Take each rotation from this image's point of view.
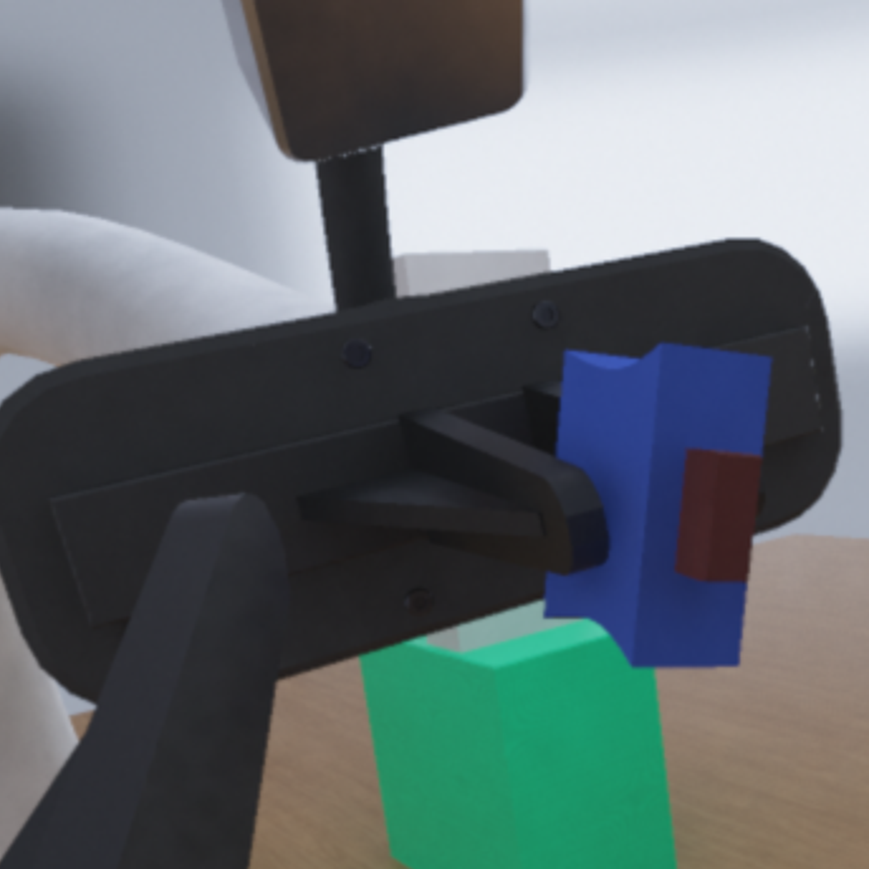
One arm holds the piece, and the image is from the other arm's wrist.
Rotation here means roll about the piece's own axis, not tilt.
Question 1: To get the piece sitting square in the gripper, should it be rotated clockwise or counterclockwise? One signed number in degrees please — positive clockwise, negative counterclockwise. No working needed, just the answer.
-18
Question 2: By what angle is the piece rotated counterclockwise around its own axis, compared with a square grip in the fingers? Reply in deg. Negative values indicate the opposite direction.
-18
